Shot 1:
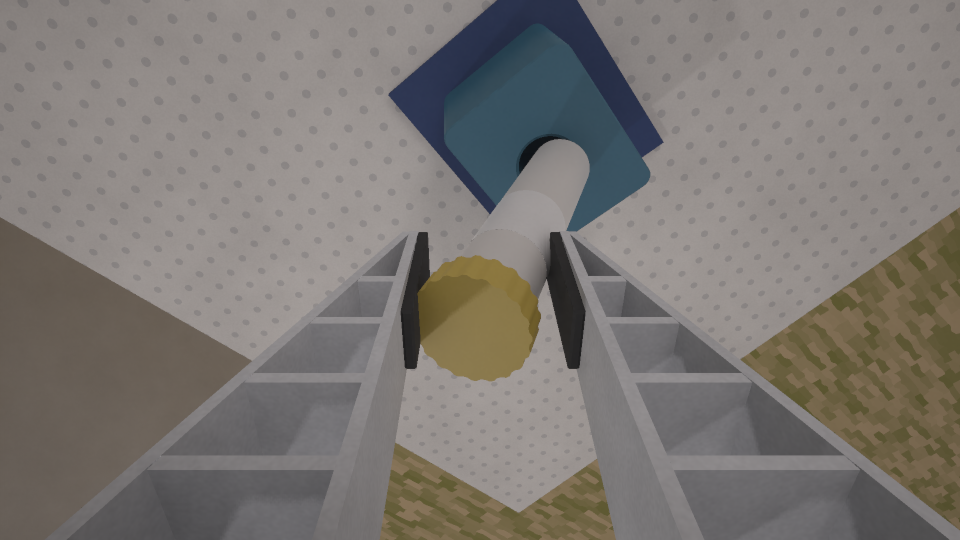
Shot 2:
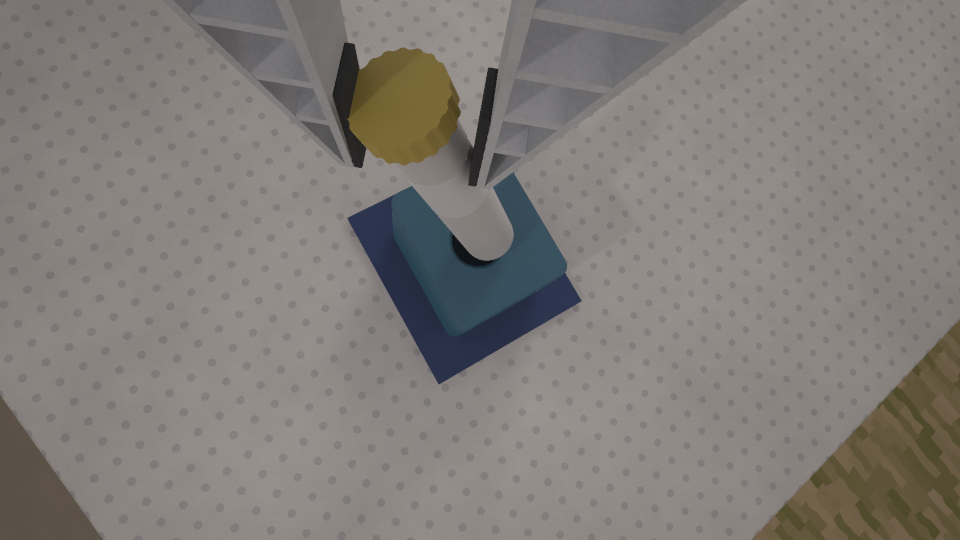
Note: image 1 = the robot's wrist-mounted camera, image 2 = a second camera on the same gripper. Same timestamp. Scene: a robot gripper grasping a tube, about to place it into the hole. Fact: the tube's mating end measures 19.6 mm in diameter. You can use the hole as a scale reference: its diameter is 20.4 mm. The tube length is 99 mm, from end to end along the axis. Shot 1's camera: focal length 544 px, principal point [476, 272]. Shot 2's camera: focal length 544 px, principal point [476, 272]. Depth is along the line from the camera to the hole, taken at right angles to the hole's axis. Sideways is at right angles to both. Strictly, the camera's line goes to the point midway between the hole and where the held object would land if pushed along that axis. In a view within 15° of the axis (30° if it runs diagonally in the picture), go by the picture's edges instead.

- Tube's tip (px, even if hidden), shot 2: [488, 236]
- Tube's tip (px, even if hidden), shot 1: [560, 166]
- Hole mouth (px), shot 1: [548, 165]
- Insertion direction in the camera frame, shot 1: [-0.05, -0.51, 0.86]
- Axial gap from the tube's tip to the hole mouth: 4.2 mm
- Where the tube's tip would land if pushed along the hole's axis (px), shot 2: [487, 239]
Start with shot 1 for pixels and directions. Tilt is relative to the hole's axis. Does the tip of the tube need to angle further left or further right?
Further left
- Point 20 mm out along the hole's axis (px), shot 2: [485, 226]
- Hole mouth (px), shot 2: [477, 240]
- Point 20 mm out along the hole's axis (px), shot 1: [558, 187]
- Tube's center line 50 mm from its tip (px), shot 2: [455, 186]
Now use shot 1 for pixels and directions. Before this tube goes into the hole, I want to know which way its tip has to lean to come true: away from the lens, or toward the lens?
Toward the lens
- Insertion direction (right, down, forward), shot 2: [-0.13, 0.18, 0.97]
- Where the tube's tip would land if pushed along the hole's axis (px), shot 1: [558, 162]
